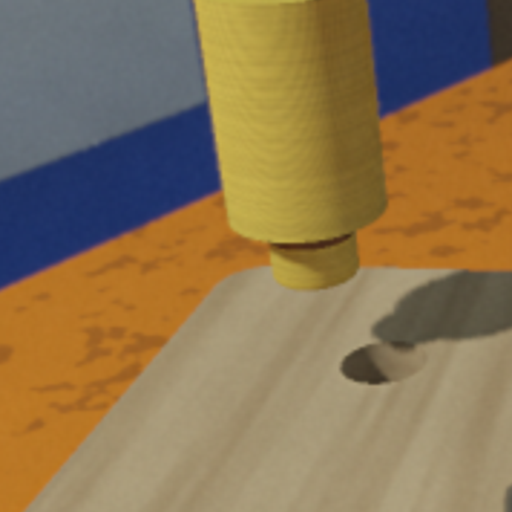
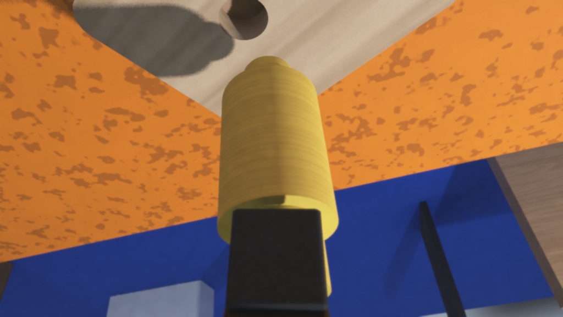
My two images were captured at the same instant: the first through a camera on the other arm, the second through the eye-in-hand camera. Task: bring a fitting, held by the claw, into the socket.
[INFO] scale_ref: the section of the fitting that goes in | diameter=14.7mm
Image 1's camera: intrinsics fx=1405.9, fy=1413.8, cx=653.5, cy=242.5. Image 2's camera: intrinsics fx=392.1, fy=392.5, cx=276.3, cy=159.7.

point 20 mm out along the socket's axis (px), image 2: (244, 61)
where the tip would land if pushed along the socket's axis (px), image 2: (265, 40)
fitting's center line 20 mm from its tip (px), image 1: (302, 163)
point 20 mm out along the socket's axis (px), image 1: (371, 258)
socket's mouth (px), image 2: (243, 19)
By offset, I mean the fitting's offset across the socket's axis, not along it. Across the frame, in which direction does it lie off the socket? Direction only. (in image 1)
left
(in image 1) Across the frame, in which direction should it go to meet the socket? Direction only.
right
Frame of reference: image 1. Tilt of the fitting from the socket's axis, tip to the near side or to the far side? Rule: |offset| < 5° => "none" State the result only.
none
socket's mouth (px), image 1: (383, 362)
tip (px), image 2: (267, 75)
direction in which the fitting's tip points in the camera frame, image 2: [-0.06, -0.79, 0.61]
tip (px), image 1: (316, 272)
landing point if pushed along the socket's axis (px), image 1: (329, 358)
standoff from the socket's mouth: 17 mm
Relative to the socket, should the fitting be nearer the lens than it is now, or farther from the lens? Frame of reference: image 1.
Nearer
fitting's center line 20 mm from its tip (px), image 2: (271, 125)
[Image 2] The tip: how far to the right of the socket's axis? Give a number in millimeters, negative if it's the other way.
6
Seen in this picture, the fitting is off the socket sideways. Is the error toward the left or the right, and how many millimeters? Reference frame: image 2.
Toward the right, 6 mm
